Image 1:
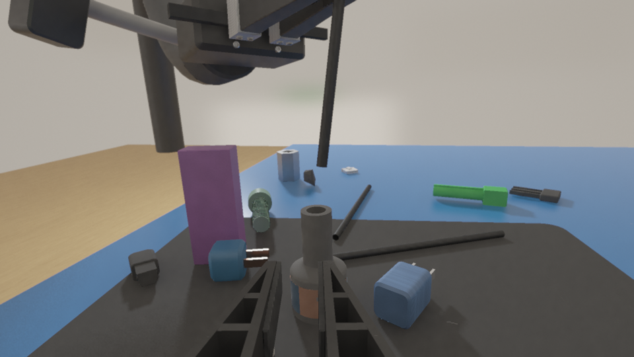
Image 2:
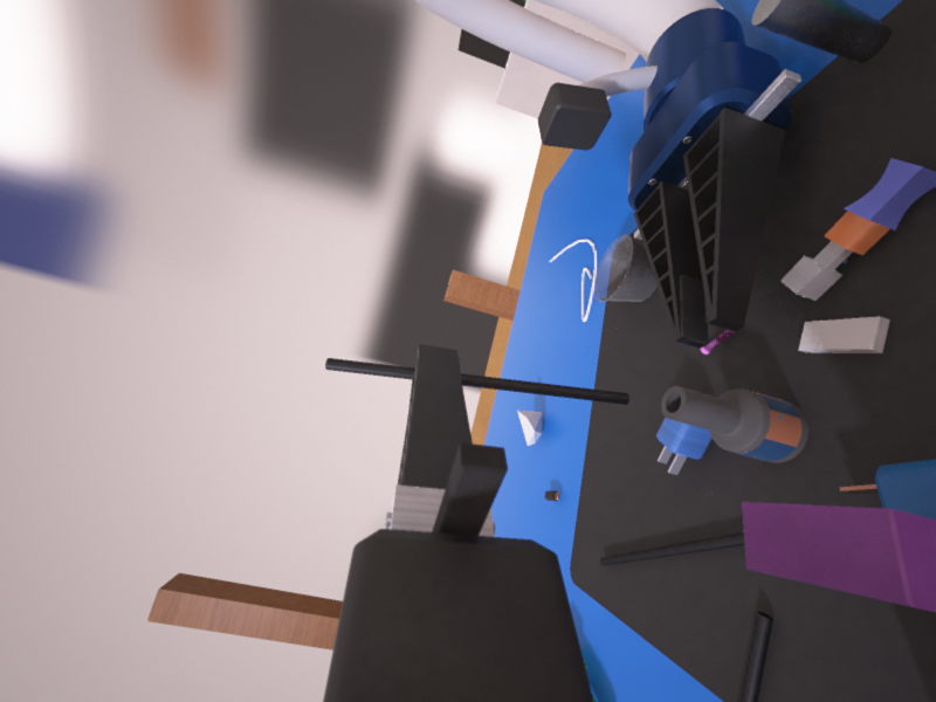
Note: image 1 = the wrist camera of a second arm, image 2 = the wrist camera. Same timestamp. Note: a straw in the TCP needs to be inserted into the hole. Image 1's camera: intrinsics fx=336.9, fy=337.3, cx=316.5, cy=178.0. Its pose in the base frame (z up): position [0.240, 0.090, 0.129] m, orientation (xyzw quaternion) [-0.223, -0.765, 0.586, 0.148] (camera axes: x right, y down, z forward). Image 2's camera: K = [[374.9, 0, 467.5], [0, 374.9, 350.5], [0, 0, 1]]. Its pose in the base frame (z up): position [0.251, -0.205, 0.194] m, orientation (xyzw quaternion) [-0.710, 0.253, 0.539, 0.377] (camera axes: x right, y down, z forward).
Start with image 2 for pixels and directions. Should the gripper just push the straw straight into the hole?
No. Tilt the straw's tail end 8° up in the image and 5° toward the camera, pivoting on its tip. Shift the straw 4.5 mm up in the image and 2.3 mm toward the camera. Then slide it straight in.
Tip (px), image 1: (321, 166)
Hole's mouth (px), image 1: (316, 210)
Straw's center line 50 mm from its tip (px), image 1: (331, 71)
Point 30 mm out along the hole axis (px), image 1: (314, 156)
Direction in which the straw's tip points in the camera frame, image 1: [-0.10, 0.98, 0.17]
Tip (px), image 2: (626, 398)
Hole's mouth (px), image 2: (673, 402)
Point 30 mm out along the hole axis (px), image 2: (620, 387)
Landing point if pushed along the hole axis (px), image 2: (667, 410)
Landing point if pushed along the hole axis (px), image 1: (323, 207)
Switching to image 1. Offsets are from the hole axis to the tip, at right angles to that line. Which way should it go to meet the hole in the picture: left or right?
Left
